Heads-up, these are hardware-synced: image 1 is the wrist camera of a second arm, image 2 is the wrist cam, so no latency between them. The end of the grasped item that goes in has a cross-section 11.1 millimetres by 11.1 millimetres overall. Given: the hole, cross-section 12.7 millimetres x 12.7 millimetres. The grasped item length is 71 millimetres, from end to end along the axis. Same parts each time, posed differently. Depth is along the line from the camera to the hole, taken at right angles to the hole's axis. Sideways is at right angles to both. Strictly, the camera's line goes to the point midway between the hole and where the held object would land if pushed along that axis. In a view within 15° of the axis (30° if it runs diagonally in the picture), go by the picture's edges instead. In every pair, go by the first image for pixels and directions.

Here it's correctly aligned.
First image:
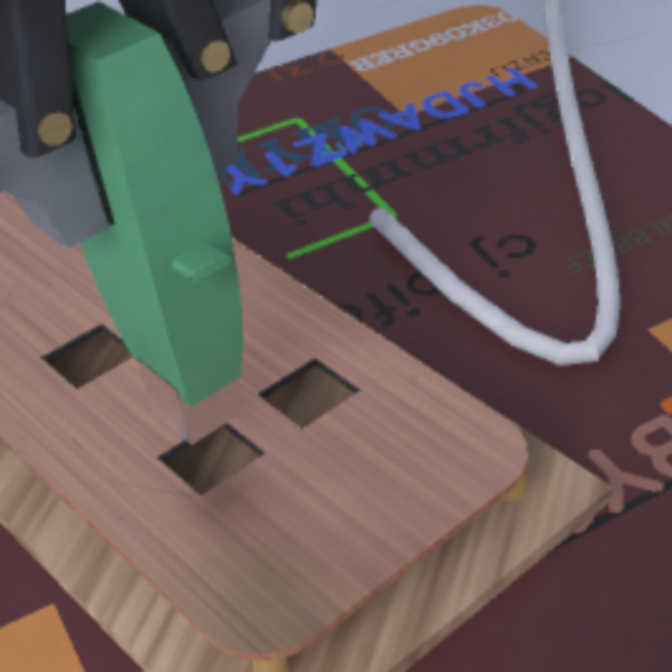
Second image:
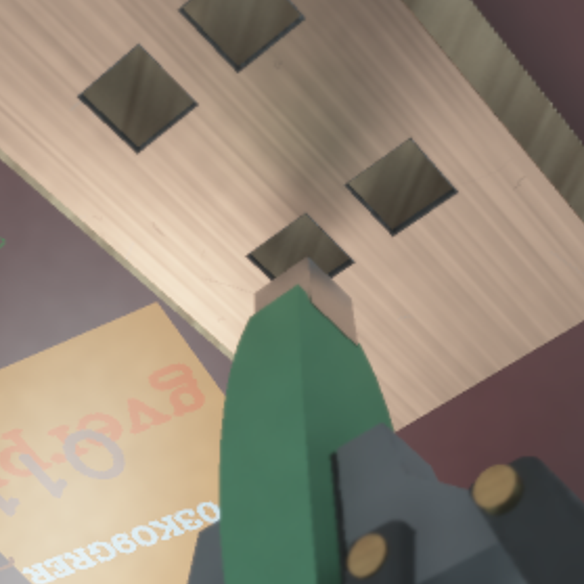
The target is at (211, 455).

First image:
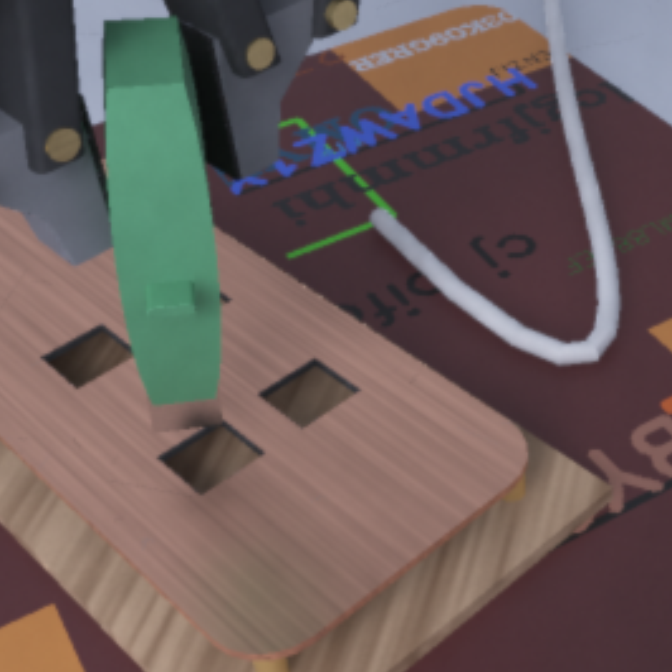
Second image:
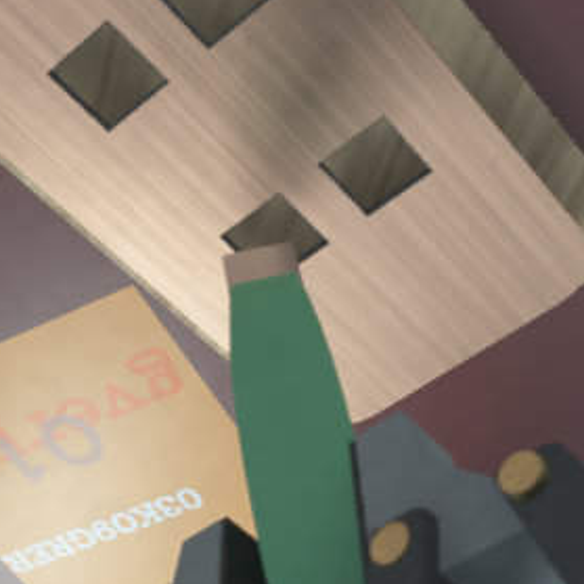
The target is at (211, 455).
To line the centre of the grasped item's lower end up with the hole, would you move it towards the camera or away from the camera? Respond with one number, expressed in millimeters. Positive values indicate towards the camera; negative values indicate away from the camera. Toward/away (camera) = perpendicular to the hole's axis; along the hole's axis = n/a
1.7

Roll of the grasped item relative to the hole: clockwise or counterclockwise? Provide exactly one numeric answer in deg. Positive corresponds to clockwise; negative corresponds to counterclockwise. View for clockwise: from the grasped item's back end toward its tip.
31

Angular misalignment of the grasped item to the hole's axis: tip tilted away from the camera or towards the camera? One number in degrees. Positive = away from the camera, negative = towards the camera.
9

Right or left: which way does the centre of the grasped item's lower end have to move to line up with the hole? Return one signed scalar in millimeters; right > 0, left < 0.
1.8
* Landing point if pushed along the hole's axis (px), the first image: (198, 451)
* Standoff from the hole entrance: 11.0 mm

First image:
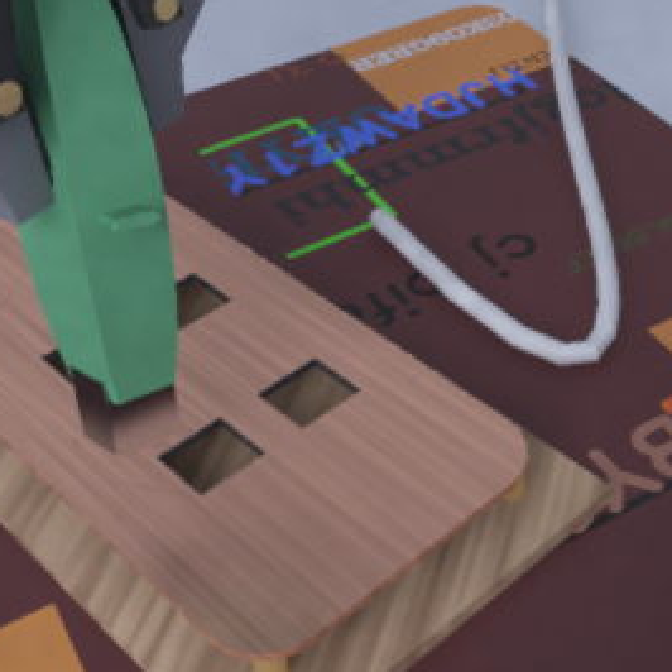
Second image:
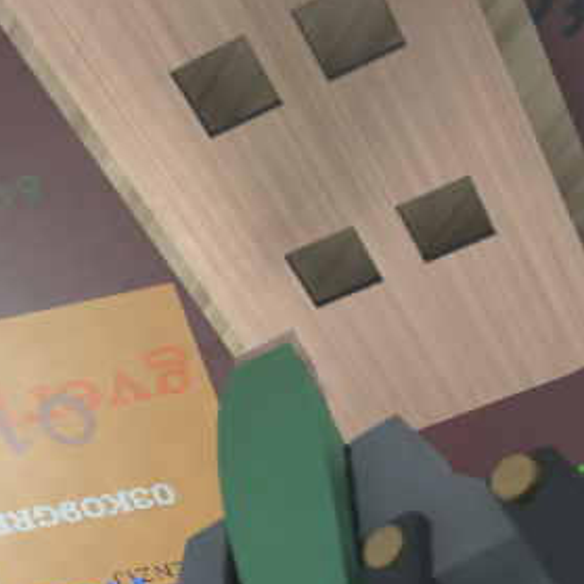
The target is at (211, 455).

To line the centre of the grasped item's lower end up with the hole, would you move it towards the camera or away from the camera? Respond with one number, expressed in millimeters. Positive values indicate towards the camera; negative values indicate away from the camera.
-8.1

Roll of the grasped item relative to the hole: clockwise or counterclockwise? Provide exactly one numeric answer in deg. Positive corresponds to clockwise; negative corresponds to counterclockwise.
1

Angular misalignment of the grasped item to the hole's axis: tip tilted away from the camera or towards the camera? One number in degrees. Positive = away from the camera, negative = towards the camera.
-17

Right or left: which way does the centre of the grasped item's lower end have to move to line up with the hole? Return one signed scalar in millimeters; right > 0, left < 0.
10.8
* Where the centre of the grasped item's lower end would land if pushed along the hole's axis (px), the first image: (156, 507)
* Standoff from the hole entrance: 16.4 mm

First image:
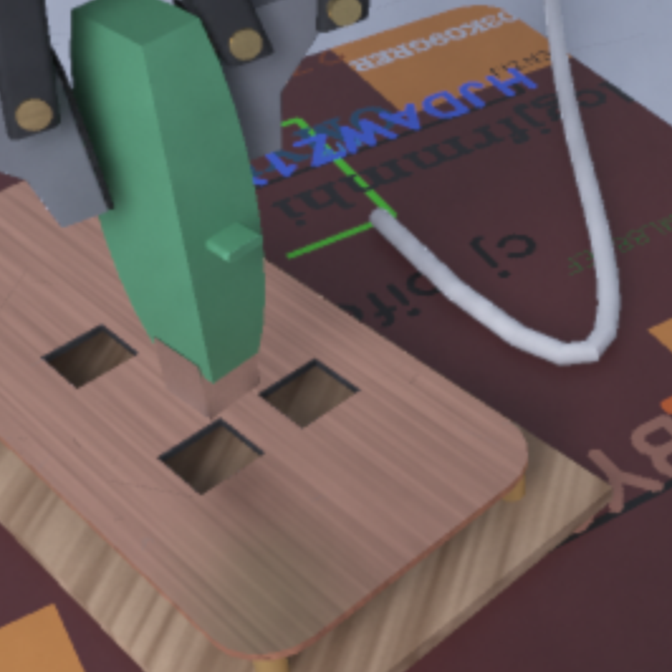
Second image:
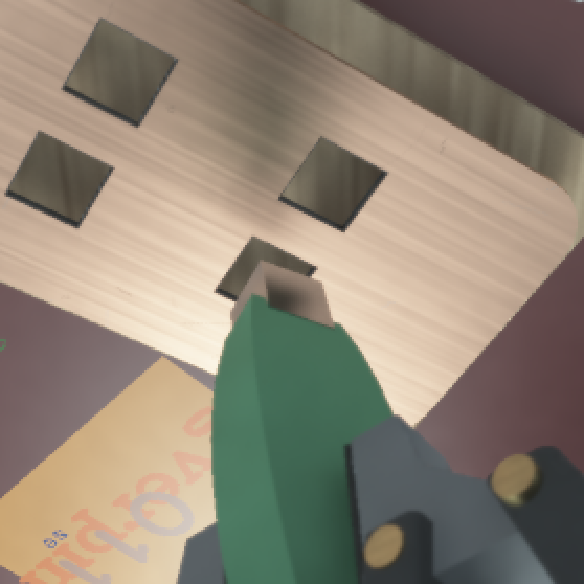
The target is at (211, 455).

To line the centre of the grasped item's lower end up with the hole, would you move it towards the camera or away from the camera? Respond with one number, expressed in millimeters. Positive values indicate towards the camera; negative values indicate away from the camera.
3.4

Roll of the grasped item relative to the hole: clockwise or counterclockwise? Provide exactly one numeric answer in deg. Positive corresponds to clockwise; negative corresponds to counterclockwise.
-5

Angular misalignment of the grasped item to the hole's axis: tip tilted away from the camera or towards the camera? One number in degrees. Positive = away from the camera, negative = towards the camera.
3

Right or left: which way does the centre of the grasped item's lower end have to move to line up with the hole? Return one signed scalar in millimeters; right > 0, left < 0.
-3.2
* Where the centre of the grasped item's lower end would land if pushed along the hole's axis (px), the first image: (226, 437)
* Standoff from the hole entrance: 11.5 mm

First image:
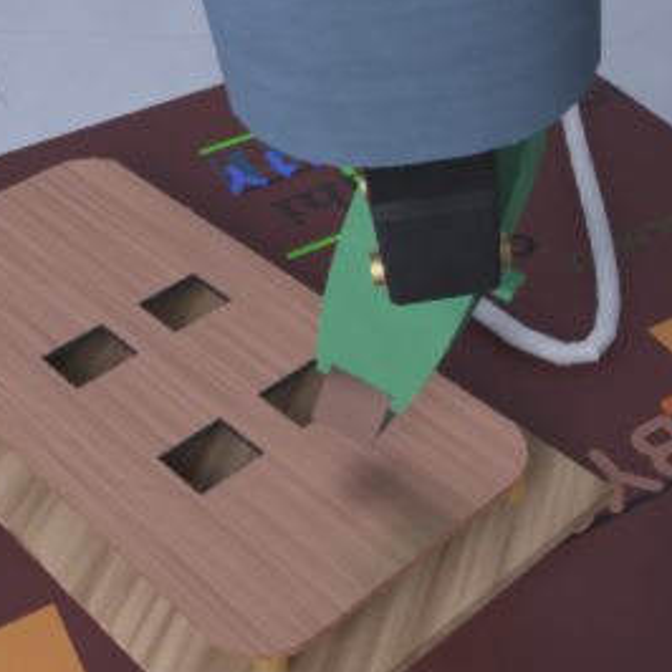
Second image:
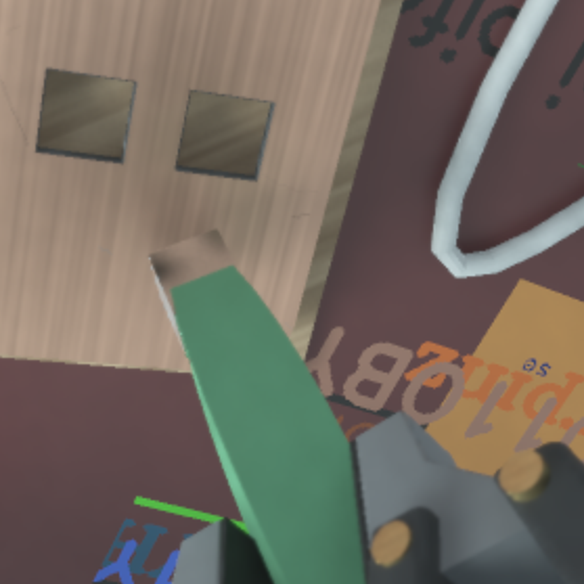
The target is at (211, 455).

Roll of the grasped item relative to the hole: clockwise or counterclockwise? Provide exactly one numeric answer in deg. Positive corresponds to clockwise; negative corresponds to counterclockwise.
-24

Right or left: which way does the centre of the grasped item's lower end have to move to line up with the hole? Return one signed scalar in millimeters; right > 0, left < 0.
-24.6
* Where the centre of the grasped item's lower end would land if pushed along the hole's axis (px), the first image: (360, 450)
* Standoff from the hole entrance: 7.9 mm
